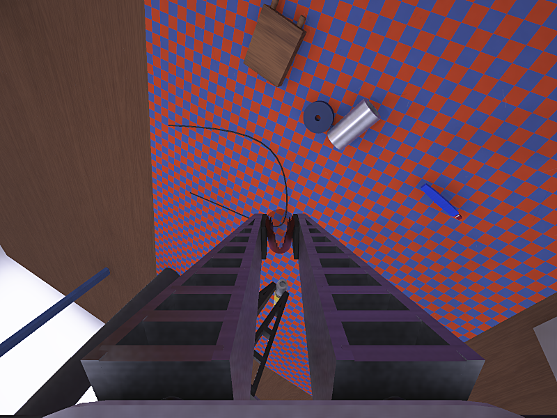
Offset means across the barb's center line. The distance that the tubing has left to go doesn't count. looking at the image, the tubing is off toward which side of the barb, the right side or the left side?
the left side

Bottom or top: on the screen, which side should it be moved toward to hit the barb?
bottom

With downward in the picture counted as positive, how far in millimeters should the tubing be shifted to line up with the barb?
+9.0 mm

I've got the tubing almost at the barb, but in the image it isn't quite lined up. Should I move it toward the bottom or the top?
bottom

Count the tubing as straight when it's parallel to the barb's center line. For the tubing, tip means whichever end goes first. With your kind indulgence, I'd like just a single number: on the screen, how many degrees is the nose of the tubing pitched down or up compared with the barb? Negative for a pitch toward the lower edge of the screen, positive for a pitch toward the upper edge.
+5.9°

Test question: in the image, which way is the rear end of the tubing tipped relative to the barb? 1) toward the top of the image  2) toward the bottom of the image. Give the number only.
2
